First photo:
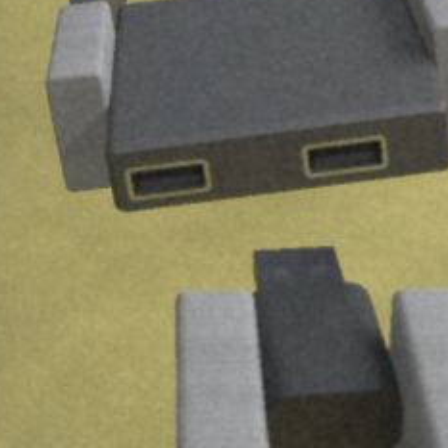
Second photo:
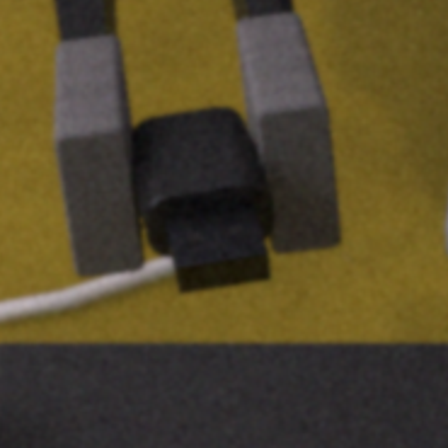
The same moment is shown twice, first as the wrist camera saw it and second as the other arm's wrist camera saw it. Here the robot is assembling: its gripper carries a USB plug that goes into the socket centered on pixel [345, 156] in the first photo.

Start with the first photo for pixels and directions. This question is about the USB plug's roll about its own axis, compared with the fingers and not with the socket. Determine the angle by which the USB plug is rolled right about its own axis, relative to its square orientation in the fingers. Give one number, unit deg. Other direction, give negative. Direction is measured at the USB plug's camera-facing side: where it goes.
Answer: 0
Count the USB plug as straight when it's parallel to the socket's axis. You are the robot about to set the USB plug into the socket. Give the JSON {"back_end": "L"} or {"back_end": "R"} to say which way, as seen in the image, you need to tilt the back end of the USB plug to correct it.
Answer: {"back_end": "L"}
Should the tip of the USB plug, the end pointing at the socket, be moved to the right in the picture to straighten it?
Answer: Yes
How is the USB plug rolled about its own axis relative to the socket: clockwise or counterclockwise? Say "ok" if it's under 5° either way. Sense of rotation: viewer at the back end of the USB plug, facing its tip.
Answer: Clockwise
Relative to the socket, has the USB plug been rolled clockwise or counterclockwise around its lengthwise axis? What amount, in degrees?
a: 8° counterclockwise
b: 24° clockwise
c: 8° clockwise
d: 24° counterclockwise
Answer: c
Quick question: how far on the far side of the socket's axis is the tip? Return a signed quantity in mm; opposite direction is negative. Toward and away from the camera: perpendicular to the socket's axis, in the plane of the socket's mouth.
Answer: 0.2
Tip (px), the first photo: [293, 259]
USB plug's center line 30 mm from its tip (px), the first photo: [330, 404]
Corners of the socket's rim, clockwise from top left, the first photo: [306, 149], [381, 139], [383, 164], [309, 173]
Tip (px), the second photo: [224, 273]
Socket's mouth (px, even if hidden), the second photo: [147, 390]
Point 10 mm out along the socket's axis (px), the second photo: [143, 336]
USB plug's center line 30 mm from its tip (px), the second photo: [192, 153]
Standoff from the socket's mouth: 24.2 mm
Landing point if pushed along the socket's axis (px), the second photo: [242, 396]
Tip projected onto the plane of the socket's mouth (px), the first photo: [280, 169]
